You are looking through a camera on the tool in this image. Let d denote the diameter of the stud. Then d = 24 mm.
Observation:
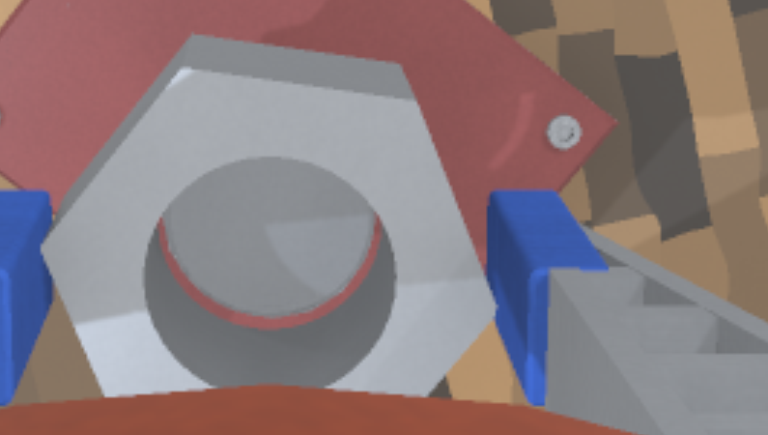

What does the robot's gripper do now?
It's lined up and straight, so slide it straight on.
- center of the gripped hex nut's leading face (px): [269, 222]
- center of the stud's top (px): [270, 217]
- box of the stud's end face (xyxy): [170, 120, 369, 313]
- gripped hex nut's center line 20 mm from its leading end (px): [269, 278]
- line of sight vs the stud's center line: 16 degrees
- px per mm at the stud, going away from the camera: 8.9
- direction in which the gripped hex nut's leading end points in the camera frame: [0.00, -0.18, 0.98]
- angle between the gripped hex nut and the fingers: 0 degrees
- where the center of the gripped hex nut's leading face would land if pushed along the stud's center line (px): [269, 218]
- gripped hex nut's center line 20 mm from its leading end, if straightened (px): [270, 278]
